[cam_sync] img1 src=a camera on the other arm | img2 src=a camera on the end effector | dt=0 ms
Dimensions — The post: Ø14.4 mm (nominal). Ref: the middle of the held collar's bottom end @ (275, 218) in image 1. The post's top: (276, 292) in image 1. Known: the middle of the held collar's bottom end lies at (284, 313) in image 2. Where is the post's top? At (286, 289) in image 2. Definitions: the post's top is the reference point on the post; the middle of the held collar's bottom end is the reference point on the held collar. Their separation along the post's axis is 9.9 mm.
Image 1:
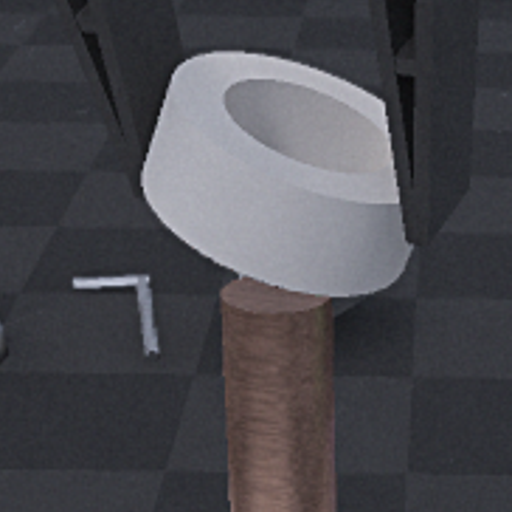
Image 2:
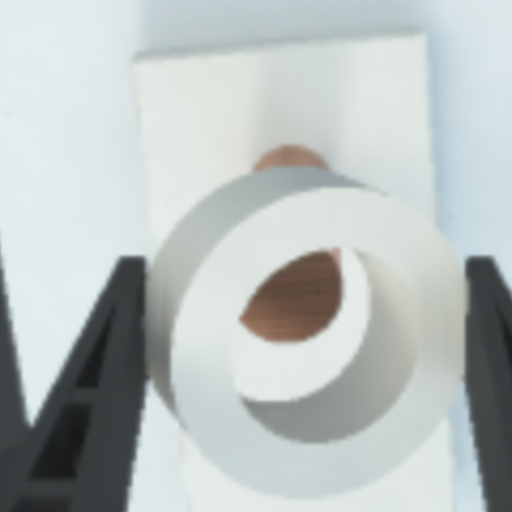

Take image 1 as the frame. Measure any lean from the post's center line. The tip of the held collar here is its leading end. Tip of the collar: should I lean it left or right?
Right.

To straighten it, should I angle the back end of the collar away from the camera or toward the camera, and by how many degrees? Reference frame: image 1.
Away from the camera, 10 degrees

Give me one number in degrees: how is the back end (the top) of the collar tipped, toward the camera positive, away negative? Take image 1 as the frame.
+10°
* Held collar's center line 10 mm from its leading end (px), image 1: (300, 149)
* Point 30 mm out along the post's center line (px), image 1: (269, 60)
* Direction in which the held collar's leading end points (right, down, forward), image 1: [-0.36, 0.76, 0.53]
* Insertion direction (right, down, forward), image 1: [-0.02, 0.89, 0.46]
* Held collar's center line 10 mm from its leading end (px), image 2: (316, 338)
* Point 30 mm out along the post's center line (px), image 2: (281, 379)
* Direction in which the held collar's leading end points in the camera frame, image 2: [-0.37, -0.24, 0.90]
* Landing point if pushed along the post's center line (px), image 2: (285, 287)
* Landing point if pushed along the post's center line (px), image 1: (277, 291)

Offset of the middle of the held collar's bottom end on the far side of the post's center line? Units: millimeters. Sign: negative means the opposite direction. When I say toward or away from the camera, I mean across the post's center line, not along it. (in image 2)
0

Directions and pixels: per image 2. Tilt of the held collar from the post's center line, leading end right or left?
Left

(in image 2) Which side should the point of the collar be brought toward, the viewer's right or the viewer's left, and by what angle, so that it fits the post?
The viewer's right, 21°
